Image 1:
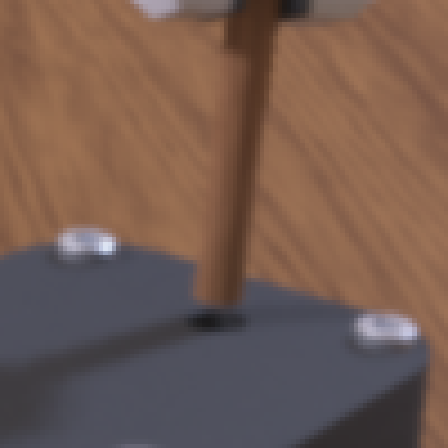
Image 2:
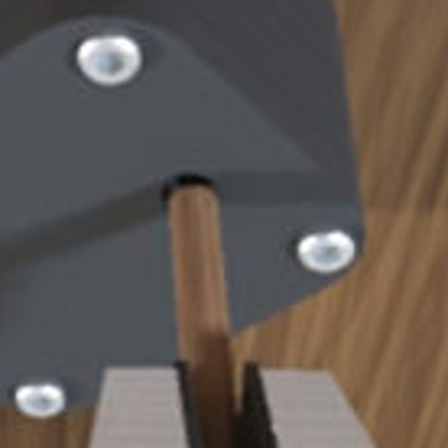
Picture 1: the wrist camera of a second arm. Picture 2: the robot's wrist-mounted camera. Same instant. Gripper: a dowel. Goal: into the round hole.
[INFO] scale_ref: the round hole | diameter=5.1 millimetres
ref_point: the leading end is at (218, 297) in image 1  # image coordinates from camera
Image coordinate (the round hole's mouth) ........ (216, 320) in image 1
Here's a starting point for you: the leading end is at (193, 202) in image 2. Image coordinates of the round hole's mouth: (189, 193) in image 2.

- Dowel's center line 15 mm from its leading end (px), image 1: (238, 129)
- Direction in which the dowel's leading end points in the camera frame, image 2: [0.00, -0.69, 0.72]
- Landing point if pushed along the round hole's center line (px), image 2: (192, 188)
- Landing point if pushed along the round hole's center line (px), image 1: (217, 317)
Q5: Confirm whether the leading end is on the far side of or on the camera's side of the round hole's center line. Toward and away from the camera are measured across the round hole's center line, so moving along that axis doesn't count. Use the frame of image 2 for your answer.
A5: Camera's side
